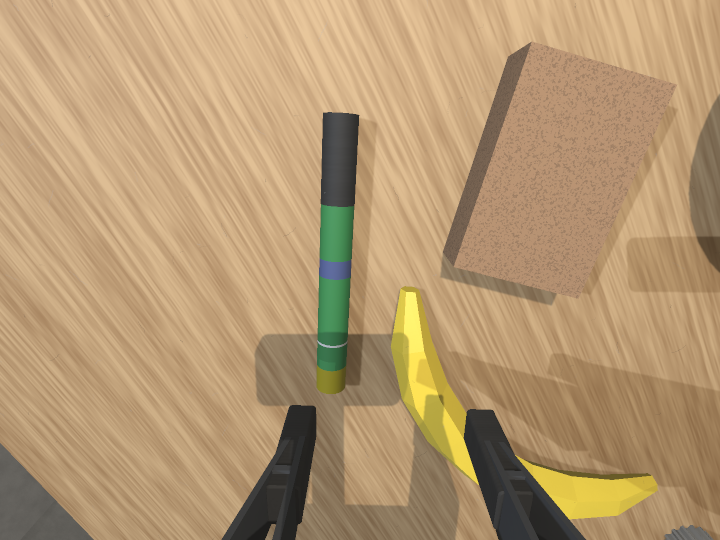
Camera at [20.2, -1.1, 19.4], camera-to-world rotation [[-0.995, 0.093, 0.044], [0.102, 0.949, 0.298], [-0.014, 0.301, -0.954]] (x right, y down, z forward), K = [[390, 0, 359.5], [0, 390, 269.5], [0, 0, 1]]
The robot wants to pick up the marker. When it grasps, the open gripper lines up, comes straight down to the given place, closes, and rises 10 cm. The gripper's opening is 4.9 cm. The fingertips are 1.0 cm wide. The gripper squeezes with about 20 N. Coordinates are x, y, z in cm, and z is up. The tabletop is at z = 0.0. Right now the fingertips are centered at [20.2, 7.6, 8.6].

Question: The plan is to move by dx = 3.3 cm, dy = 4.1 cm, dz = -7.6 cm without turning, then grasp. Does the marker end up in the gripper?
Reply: No

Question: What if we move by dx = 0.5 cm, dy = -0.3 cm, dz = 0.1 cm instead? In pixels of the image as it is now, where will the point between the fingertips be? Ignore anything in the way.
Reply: [375, 417]

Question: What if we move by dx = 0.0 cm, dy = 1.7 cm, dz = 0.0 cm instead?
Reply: [394, 463]

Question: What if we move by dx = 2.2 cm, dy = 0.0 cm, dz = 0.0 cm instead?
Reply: [325, 427]

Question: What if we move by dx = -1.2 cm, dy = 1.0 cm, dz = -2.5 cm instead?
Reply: [418, 398]

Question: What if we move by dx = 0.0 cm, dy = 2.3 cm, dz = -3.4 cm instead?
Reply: [390, 414]

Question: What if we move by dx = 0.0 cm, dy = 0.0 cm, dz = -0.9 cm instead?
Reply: [389, 406]

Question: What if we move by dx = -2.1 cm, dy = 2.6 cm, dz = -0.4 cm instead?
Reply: [453, 471]
